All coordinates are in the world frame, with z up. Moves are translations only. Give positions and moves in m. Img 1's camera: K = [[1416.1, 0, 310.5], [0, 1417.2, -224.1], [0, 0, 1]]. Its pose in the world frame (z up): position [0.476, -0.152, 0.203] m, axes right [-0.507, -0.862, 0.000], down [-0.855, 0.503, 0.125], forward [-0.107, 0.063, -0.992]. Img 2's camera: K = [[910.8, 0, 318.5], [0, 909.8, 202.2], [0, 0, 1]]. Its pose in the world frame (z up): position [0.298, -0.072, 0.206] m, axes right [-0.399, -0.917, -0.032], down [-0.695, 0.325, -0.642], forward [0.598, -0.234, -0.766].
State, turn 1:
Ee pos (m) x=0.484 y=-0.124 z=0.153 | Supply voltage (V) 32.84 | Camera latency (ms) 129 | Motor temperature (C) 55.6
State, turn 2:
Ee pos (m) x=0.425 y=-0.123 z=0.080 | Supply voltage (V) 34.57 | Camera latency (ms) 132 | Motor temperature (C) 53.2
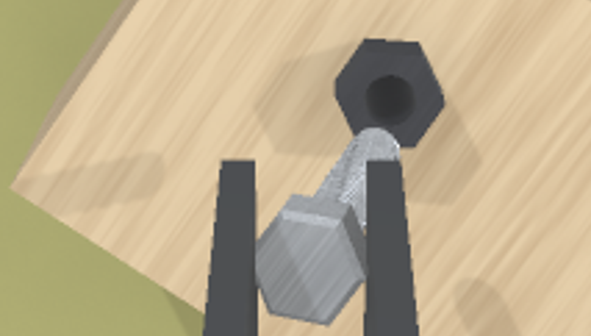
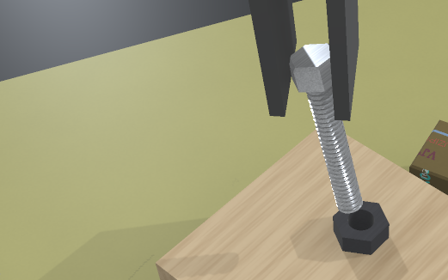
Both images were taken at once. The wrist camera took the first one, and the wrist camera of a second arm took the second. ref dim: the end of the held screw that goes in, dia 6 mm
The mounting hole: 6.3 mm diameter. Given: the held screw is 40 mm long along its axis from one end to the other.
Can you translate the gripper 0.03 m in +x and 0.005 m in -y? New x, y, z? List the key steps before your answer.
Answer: Now at x=0.425 y=-0.123 z=0.080
Move by x=0.030 y=-0.005 z=0.000
x: 0.425 + 0.030 = 0.455
y: -0.123 - 0.005 = -0.128
z: 0.080 + 0.000 = 0.080
So: x=0.455 y=-0.128 z=0.080
